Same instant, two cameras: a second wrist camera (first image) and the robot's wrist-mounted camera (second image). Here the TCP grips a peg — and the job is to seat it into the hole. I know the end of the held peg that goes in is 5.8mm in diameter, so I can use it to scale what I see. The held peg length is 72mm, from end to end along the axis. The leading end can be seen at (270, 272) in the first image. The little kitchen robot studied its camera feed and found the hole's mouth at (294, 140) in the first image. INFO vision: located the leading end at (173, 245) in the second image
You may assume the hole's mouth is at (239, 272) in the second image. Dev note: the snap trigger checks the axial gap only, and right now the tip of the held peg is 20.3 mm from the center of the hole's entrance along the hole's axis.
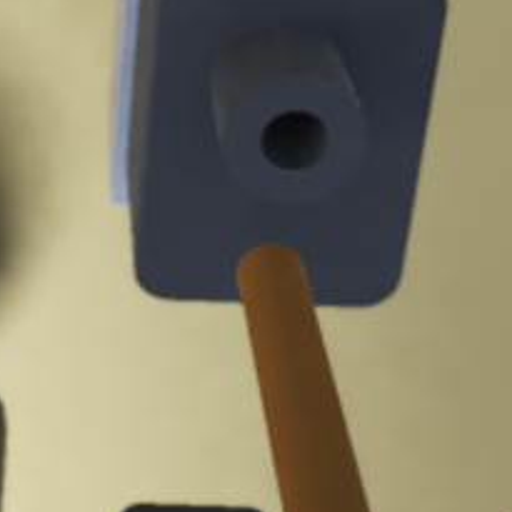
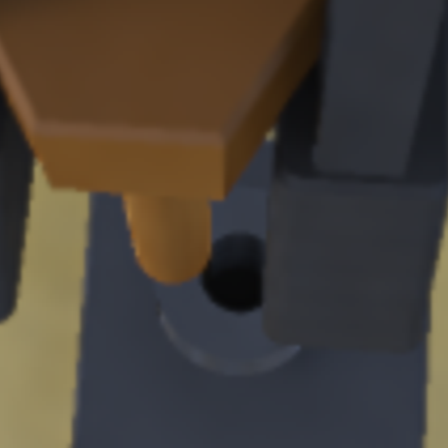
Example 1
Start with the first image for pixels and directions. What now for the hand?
Shift the peg 5.3 mm right. Then slide it straight in.
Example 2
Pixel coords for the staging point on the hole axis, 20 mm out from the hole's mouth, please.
(330, 258)
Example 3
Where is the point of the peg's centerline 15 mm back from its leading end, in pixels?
(298, 391)
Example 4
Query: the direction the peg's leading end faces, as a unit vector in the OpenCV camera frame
[-0.02, -0.37, 0.93]
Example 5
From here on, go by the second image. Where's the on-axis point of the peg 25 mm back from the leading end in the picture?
(165, 181)
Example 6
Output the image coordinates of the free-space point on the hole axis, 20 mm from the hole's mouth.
(242, 231)
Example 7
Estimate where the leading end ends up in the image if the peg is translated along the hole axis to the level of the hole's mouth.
(178, 285)
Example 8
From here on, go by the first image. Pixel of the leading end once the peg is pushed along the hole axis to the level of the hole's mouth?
(242, 150)
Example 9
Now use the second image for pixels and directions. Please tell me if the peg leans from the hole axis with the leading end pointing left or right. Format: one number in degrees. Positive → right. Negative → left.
0
